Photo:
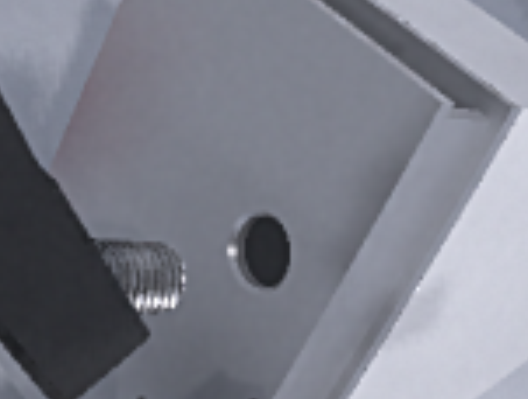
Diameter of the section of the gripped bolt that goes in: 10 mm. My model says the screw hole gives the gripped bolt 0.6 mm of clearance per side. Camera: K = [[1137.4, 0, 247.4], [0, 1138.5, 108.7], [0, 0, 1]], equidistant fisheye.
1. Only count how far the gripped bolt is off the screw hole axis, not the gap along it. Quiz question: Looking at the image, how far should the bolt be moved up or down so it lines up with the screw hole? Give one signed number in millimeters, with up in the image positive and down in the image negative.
+2.6 mm
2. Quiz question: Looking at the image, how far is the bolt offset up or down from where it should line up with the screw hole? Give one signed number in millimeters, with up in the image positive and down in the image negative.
-2.6 mm
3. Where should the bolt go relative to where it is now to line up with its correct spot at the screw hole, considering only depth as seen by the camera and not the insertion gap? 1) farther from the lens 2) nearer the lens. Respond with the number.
1
